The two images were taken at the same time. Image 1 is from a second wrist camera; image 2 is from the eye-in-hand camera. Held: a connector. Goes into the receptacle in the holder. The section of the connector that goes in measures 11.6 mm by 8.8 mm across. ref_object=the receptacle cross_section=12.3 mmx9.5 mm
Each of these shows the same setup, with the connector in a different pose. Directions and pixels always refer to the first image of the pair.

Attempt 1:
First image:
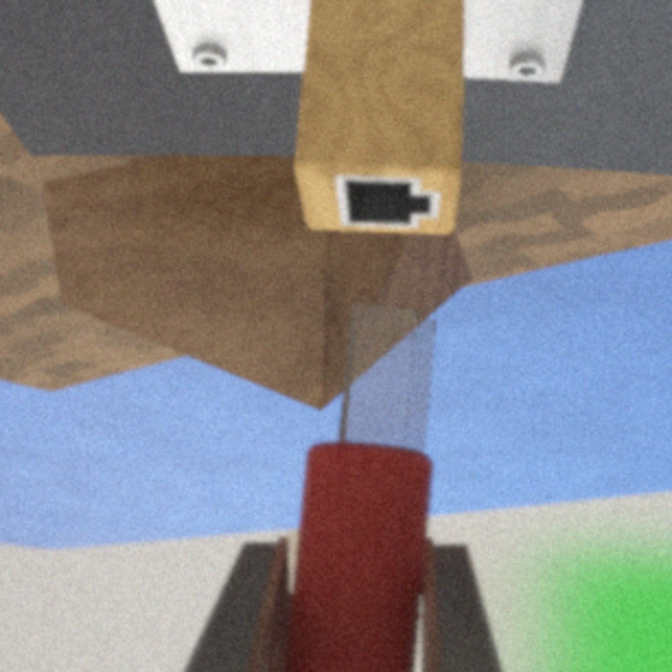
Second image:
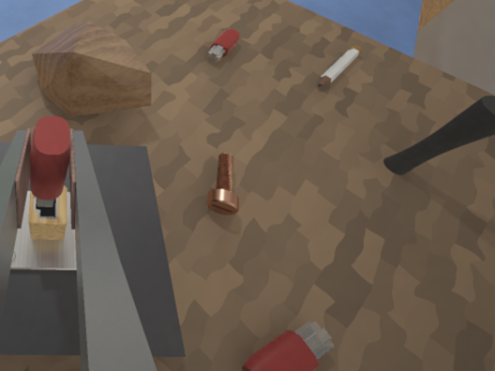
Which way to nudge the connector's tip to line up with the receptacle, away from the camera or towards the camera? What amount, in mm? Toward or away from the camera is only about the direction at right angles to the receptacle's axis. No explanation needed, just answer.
0.8 mm away
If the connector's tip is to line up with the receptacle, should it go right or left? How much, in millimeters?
1.3 mm left
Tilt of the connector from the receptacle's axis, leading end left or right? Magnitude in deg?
3° right
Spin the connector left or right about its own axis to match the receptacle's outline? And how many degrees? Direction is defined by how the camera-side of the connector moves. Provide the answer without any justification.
0°
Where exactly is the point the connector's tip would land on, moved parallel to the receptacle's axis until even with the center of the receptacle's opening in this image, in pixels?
(390, 200)
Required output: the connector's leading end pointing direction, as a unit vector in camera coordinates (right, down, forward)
[0.09, -0.98, 0.18]
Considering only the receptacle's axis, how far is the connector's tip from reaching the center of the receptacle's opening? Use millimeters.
14.2 mm

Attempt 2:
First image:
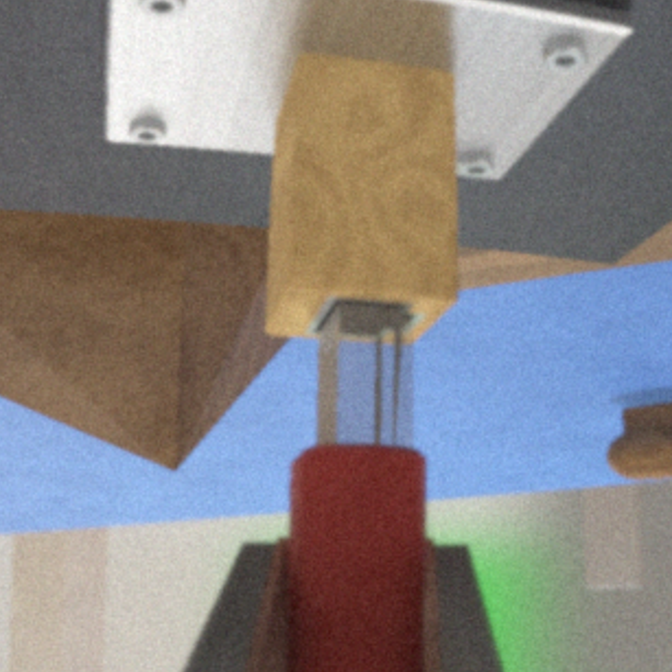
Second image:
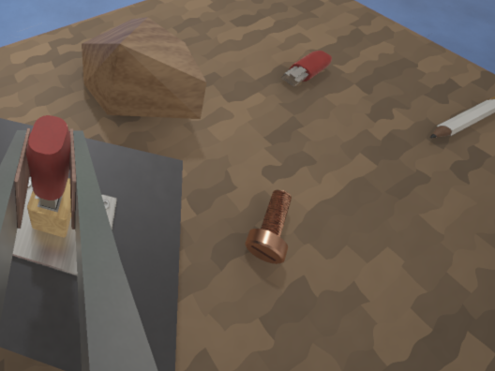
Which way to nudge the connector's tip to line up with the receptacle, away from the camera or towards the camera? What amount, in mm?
0.2 mm away
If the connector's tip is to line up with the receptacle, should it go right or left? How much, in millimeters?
0.2 mm left
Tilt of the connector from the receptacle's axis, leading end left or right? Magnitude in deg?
0°
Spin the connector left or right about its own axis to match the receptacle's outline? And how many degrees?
0°
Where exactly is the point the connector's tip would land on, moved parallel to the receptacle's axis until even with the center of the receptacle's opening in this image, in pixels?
(358, 318)
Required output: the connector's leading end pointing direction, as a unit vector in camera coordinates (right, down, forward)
[0.01, -0.98, 0.18]
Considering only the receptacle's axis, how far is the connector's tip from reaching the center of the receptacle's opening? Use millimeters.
0.2 mm

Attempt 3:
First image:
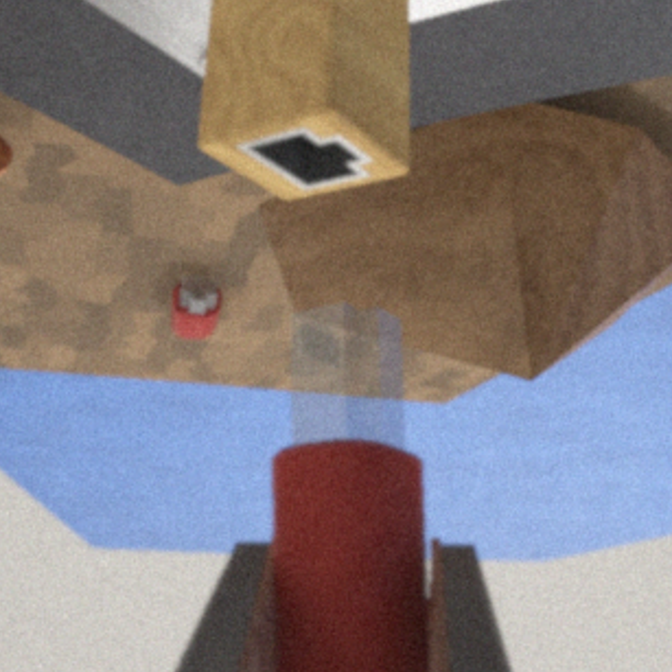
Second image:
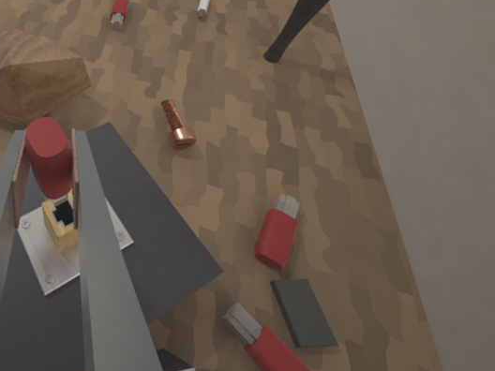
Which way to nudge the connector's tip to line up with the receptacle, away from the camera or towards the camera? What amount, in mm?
1.6 mm towards
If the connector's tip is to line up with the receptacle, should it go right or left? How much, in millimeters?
5.0 mm left
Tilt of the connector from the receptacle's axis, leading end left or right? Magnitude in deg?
2° left
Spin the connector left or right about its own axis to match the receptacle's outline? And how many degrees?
1° right
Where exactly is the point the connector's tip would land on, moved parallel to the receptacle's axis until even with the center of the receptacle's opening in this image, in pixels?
(349, 167)
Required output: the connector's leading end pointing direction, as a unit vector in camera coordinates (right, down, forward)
[-0.03, -0.98, 0.22]
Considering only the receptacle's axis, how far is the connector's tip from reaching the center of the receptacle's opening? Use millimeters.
18.4 mm

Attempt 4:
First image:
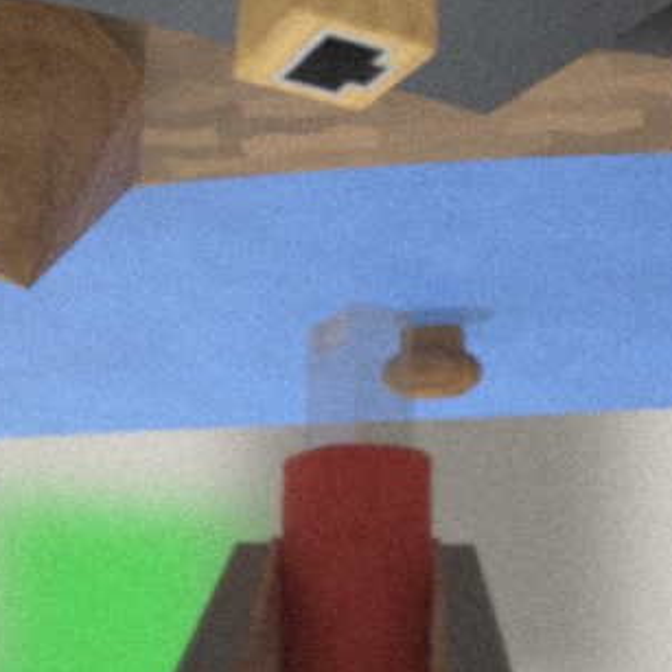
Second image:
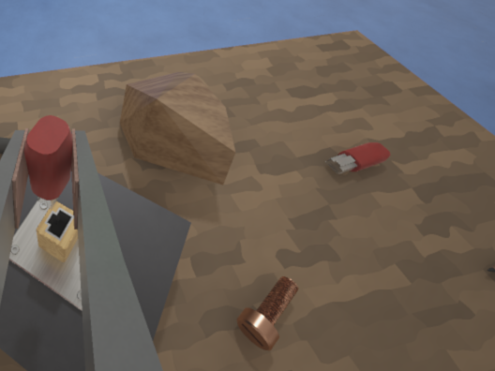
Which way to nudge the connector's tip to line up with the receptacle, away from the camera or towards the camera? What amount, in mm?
2.3 mm towards
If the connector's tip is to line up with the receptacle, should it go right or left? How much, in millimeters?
4.0 mm left
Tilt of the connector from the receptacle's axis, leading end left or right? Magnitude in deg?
1° left
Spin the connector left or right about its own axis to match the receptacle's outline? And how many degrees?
0°
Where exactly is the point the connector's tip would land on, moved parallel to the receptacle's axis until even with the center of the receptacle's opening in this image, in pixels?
(366, 75)
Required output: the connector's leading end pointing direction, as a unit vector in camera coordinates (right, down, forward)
[0.01, -0.98, 0.18]
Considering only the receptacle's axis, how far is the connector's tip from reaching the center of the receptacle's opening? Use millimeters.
29.9 mm
